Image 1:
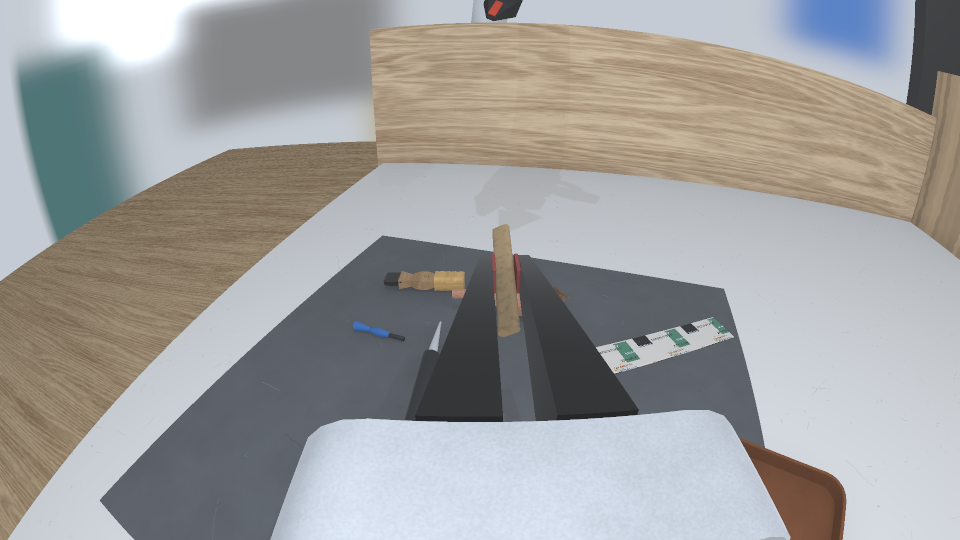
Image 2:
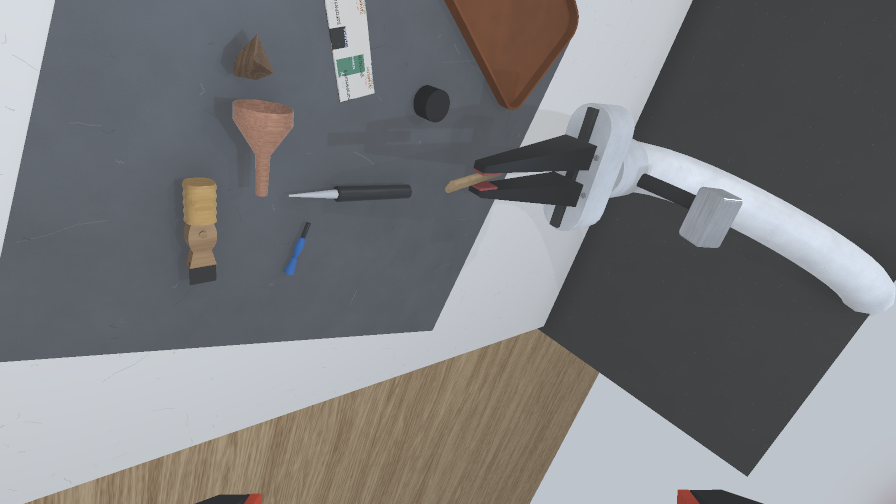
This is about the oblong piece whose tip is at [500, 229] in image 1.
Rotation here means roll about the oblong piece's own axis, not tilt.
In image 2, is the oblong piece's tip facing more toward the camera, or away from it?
Toward
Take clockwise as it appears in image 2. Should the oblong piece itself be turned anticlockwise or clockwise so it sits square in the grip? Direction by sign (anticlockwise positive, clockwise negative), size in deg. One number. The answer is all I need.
29
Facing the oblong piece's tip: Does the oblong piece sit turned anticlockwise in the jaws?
No
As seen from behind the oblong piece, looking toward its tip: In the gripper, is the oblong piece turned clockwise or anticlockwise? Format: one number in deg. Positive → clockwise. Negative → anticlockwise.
-29
